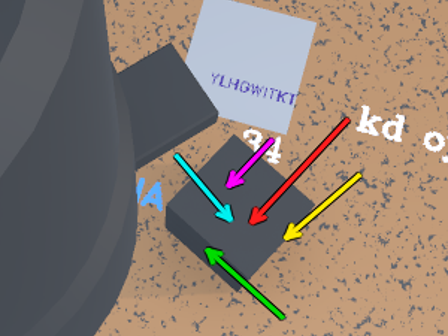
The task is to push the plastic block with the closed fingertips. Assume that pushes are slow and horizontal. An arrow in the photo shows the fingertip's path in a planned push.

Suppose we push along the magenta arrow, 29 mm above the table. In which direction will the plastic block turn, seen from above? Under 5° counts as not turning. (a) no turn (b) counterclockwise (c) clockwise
b
